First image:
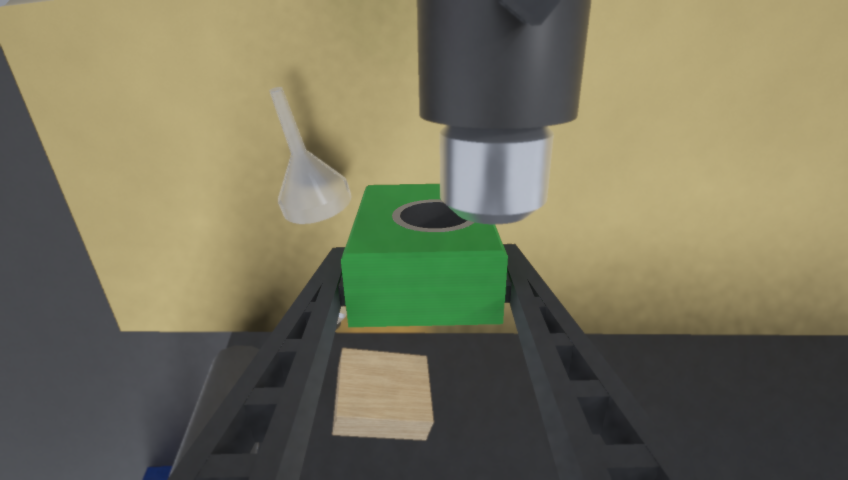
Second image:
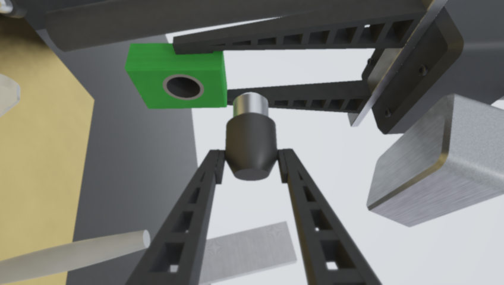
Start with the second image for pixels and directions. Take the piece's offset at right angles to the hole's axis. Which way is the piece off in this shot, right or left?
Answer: It's off to the right.
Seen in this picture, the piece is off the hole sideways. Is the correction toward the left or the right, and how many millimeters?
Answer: Toward the left, 31.0 mm
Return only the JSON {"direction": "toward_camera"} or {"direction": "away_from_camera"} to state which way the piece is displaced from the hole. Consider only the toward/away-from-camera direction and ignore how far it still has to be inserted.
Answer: {"direction": "toward_camera"}
